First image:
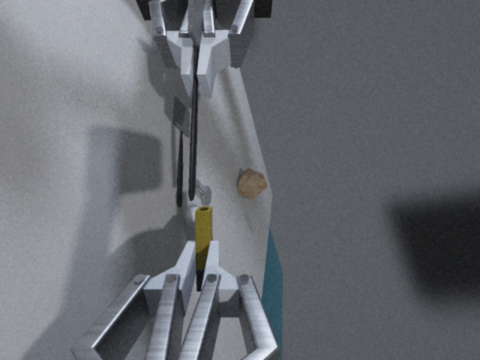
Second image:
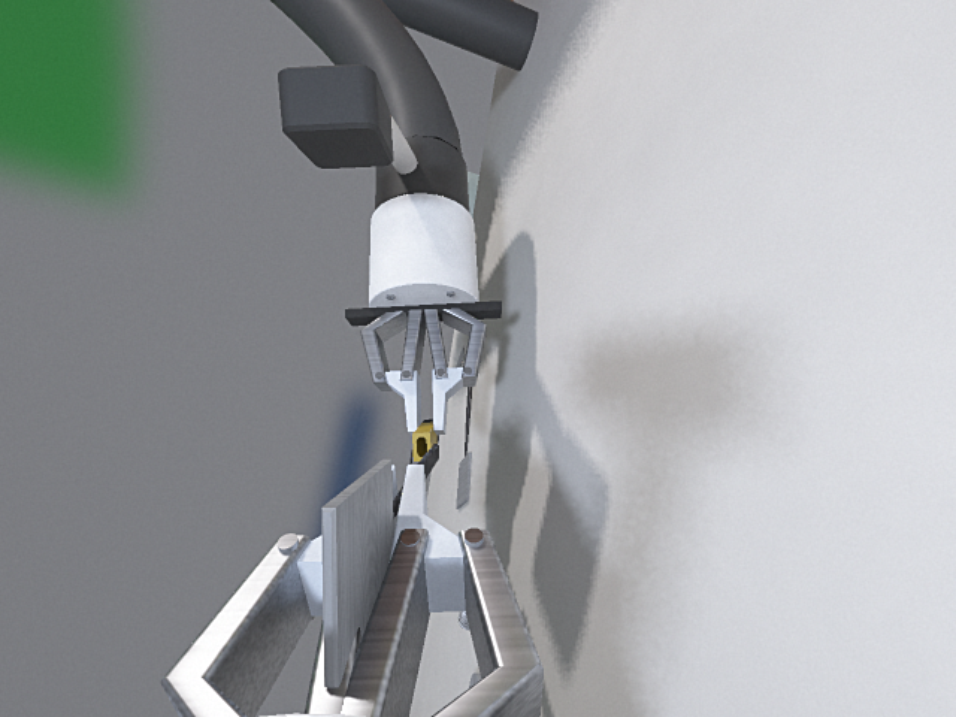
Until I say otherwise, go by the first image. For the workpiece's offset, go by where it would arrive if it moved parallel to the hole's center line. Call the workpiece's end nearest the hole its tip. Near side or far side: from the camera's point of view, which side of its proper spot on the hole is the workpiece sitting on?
Far side

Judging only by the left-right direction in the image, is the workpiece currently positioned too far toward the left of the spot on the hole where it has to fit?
Yes

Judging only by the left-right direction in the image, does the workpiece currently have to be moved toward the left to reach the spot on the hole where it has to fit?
No

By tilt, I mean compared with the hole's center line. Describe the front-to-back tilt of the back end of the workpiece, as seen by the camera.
Leaning toward the camera

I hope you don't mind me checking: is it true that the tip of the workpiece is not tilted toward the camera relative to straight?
Yes

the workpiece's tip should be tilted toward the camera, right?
yes

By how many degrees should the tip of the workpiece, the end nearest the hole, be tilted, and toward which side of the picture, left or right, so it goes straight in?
3° to the right

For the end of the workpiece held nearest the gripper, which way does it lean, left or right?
right
